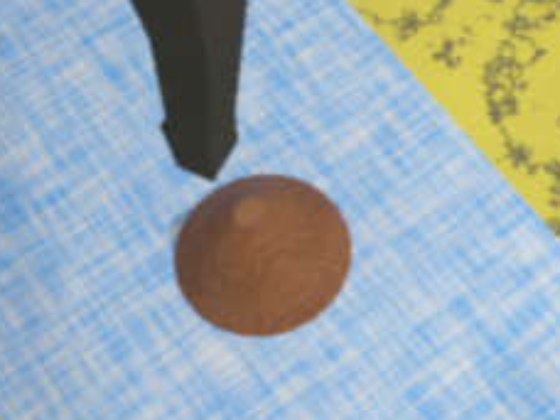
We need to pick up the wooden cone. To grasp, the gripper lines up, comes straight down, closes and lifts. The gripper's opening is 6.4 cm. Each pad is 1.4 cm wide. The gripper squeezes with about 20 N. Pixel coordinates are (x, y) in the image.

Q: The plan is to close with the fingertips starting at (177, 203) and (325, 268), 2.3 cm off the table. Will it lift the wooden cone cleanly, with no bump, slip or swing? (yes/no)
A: no
